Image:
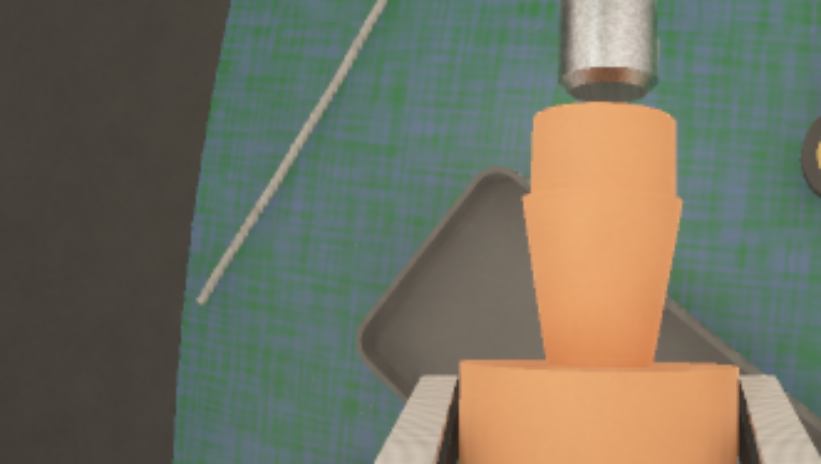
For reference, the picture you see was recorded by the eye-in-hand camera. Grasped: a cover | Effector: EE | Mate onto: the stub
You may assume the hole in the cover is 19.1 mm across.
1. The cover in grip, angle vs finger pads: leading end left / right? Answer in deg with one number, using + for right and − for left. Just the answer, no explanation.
1
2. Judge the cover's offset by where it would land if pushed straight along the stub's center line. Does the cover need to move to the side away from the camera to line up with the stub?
Yes
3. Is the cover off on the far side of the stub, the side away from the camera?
No
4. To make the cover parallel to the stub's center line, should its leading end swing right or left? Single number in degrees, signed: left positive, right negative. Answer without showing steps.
1
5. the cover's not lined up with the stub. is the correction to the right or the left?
to the right
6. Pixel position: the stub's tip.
(608, 93)
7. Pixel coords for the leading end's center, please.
(604, 121)
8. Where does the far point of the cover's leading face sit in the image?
(604, 137)
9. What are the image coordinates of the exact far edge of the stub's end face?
(608, 103)
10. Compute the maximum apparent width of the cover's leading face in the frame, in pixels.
142
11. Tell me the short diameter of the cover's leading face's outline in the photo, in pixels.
36
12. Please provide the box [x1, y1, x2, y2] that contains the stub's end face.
[569, 81, 647, 103]
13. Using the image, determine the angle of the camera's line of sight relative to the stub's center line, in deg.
74
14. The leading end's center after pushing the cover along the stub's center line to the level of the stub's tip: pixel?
(604, 73)
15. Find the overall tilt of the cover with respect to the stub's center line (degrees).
1
